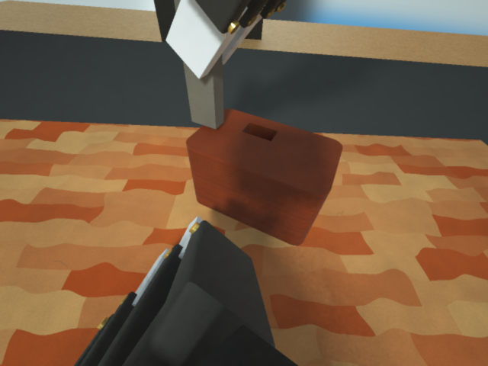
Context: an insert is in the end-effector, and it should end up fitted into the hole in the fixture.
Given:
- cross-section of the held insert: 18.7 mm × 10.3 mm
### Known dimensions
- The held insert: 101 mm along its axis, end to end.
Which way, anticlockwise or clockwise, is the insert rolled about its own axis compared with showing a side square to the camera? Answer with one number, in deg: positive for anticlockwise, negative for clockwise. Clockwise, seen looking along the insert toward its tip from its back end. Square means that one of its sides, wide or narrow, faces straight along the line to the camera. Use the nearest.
-35
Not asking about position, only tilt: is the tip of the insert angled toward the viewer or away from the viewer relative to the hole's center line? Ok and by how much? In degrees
0°
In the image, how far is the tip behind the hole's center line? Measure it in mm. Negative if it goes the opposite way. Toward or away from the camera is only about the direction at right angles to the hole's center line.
5.5
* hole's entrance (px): (259, 131)
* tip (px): (208, 121)
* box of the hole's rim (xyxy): [241, 122, 278, 141]
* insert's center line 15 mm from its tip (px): (206, 100)
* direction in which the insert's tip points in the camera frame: [-0.05, 0.68, 0.73]
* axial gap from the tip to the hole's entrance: 2.9 mm
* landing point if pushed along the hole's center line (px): (208, 125)
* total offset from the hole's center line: 35.5 mm
